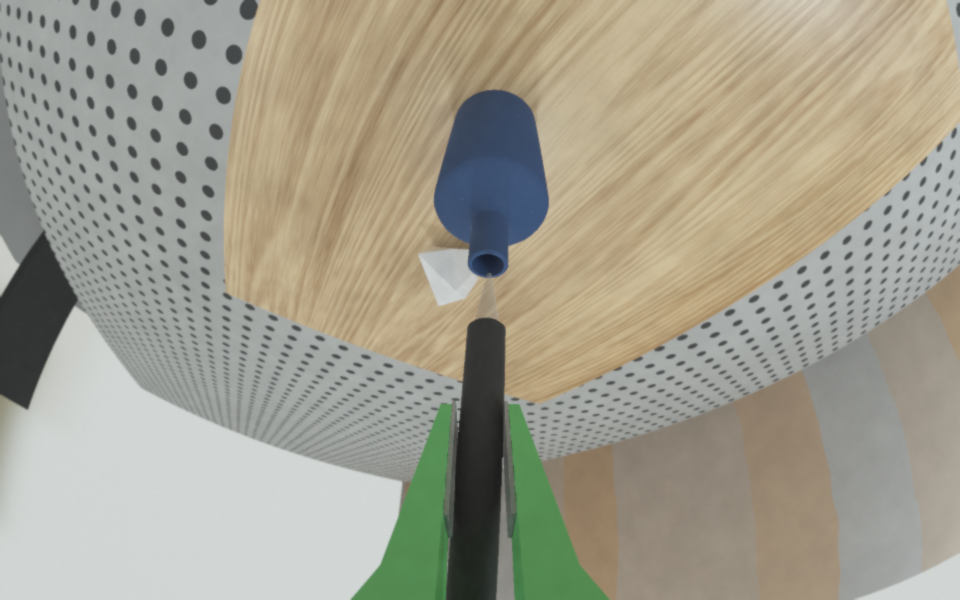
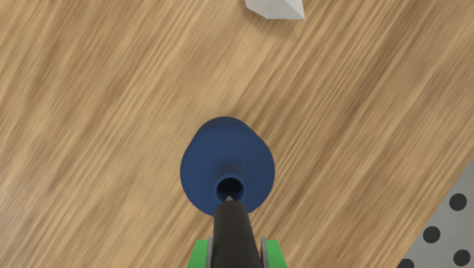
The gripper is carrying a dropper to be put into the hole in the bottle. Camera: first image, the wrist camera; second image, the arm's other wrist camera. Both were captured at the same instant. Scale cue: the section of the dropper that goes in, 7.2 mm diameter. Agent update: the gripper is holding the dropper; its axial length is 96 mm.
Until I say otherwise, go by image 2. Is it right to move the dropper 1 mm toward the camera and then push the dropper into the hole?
Yes. It's already straight, so go ahead.
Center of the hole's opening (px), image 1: (487, 265)
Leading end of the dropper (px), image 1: (489, 274)
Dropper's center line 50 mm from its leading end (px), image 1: (480, 437)
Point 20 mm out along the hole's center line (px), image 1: (485, 317)
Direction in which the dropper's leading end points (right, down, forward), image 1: [0.05, -0.79, 0.61]
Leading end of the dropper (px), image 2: (229, 198)
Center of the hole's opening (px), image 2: (230, 191)
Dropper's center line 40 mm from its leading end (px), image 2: (234, 244)
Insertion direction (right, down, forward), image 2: [-0.05, -0.11, 0.99]
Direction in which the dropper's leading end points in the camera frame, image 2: [-0.05, -0.11, 0.99]
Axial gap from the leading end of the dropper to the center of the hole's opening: 5 mm
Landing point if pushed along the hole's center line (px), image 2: (228, 194)
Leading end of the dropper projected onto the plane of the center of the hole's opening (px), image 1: (489, 262)
